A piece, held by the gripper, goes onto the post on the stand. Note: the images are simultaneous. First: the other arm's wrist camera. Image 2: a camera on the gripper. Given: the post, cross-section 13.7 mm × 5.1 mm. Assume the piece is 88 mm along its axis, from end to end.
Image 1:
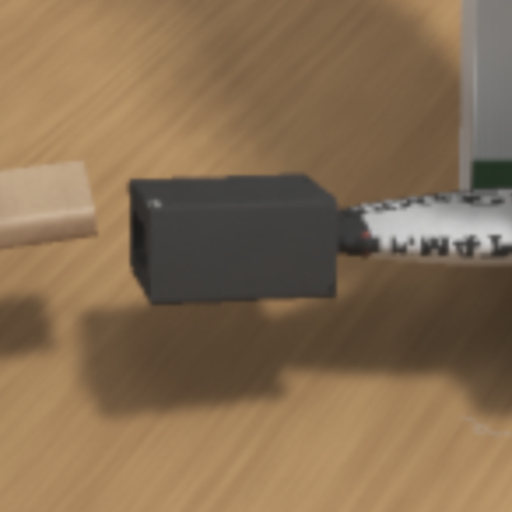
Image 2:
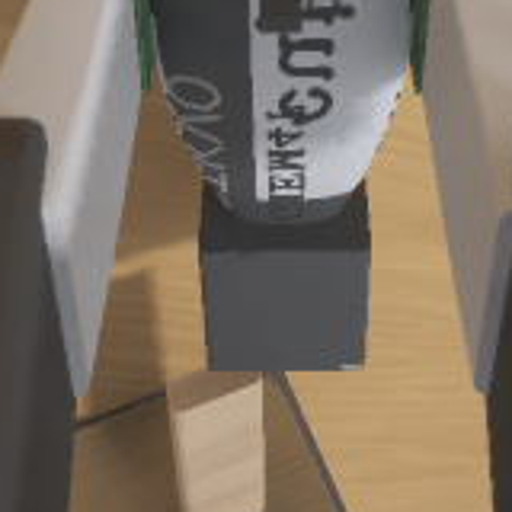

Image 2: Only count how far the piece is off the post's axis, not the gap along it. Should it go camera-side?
Yes.
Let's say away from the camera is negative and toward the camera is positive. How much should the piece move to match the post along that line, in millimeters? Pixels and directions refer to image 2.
+4.3 mm
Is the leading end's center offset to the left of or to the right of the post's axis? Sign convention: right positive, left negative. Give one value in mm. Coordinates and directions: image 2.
10.2
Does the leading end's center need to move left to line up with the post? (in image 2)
yes
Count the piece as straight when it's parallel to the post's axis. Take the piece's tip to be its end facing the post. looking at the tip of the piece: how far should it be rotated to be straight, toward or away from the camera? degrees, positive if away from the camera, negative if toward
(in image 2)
+6°
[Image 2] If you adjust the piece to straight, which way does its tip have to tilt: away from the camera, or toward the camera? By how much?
Away from the camera, 6 degrees
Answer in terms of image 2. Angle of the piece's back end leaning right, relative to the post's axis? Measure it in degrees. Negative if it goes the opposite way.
-1
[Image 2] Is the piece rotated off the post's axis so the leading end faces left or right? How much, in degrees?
right, 1°
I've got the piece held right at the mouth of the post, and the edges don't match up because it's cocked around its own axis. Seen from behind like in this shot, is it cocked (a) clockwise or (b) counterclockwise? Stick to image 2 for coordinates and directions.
a
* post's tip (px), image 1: [90, 197]
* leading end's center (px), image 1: [139, 240]
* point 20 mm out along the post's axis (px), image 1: [234, 178]
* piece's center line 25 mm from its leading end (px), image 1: [323, 233]
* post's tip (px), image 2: [214, 381]
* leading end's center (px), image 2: [286, 331]
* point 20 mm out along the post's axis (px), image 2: [210, 302]
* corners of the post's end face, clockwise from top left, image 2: [162, 383], [253, 348], [266, 379], [174, 416]
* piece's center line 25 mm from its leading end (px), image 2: [284, 208]
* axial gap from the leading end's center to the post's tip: 5.1 mm
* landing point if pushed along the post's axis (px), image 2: [285, 350]
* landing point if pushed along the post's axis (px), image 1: [101, 245]
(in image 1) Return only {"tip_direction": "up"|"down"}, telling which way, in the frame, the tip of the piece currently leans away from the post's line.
{"tip_direction": "up"}
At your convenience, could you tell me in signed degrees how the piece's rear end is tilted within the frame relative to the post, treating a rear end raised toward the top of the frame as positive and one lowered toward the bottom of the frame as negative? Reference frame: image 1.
-6°
